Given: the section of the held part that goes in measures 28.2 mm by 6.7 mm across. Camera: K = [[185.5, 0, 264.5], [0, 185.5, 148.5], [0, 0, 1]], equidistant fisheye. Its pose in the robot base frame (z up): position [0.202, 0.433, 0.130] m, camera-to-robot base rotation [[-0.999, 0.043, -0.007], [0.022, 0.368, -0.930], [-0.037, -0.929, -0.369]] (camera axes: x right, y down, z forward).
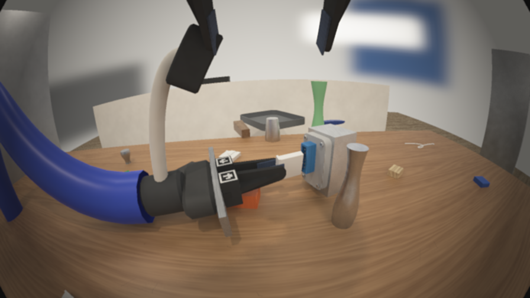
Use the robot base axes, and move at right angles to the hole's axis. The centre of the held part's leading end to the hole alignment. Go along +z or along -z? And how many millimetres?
+z, 4.5 mm

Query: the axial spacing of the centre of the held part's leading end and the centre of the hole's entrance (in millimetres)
2.9 mm

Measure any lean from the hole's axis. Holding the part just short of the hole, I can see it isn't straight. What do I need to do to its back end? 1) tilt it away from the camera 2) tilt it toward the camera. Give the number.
2

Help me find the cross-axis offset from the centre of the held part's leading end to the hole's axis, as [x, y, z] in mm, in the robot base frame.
[-0.2, 0.4, 4.5]

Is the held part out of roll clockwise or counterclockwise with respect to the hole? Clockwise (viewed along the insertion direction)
Clockwise

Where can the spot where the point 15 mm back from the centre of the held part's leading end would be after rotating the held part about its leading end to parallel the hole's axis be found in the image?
[289, 166]

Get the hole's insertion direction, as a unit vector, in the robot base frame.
[-0.91, -0.42, 0.00]

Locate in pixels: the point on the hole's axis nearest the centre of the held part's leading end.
[301, 159]

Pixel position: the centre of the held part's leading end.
[300, 163]

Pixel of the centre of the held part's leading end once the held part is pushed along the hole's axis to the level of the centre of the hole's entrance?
[303, 162]

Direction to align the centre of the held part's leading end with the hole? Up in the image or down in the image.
Up

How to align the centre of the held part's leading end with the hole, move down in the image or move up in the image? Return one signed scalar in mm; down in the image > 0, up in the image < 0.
-3.6

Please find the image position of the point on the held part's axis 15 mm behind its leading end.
[288, 166]
